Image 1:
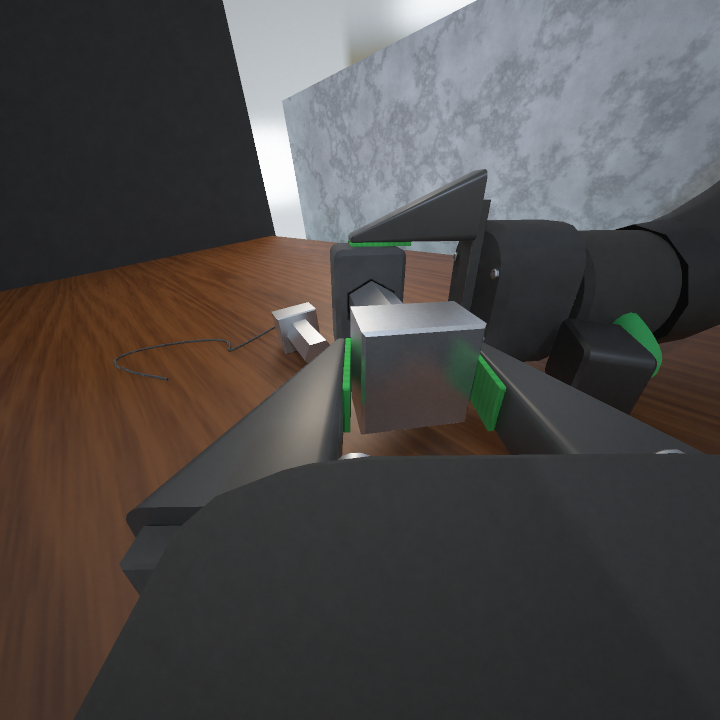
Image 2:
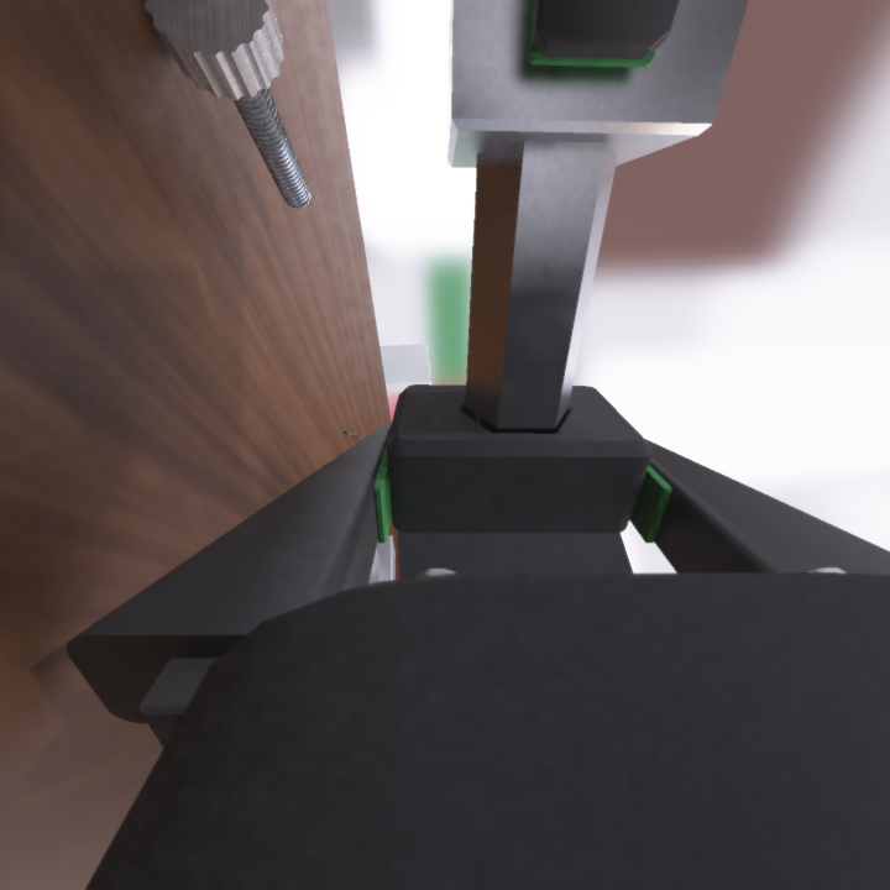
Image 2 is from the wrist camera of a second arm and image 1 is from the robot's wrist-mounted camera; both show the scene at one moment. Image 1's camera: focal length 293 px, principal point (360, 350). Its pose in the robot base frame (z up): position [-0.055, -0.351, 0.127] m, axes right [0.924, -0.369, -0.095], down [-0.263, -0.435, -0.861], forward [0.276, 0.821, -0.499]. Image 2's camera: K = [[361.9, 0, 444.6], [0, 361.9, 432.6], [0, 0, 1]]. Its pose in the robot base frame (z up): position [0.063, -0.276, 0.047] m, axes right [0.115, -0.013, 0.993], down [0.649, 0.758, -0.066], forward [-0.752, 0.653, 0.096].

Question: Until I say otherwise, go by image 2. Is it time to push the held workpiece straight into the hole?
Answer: Yes. It's lined up and straight, so push it straight in.
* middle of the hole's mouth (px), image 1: (370, 306)
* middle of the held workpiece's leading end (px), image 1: (371, 305)
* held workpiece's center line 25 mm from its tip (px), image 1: (383, 324)
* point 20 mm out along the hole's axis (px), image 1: (380, 321)
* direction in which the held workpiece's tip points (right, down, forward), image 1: [-0.17, -0.46, 0.87]
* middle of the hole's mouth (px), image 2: (514, 408)
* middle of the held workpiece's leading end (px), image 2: (516, 407)
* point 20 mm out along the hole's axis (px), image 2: (525, 323)
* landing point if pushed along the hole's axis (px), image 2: (516, 408)
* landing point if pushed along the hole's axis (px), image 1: (370, 305)
